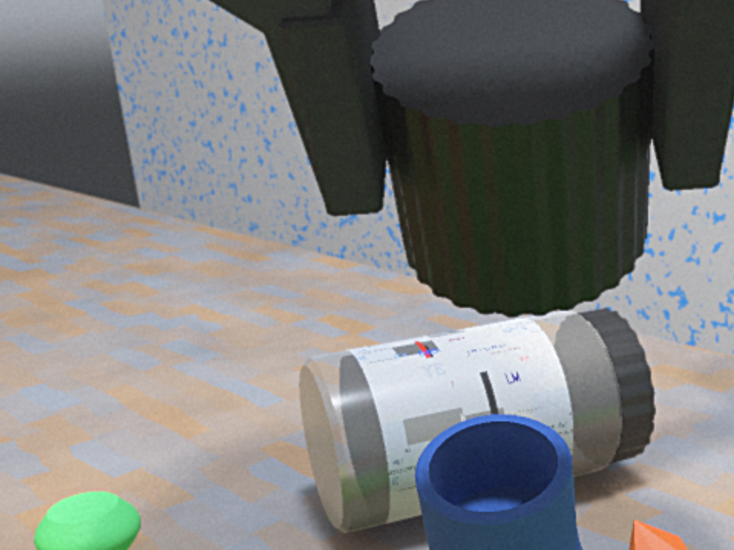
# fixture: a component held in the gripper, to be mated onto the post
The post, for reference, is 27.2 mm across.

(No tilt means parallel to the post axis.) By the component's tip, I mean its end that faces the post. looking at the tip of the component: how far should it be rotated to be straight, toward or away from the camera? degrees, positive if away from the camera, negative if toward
-9°
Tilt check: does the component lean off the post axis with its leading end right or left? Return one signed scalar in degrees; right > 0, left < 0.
0
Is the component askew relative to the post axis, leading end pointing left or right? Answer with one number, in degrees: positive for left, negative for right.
0
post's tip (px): (493, 464)
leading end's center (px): (525, 232)
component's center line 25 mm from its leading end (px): (513, 77)
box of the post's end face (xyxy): [417, 414, 568, 519]
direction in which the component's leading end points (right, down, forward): [0.05, 0.68, 0.73]
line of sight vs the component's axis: 51°
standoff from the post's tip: 45 mm
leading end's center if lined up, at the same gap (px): (462, 236)
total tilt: 9°
